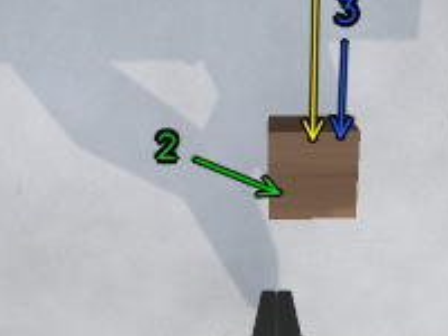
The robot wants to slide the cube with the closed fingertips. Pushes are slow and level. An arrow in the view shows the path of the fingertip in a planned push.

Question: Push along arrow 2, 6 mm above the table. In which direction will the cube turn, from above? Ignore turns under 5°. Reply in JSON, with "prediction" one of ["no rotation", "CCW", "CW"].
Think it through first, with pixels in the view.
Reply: The push goes from (195, 159) to (277, 192).
In the view, it goes mostly right.
The center of mass is at (310, 165). Projected to the push's height, it's at (309, 160).
The push's line passes below the center of mass.
Pushing right, below the center of mass, turns it counterclockwise.
Answer: {"prediction": "CCW"}
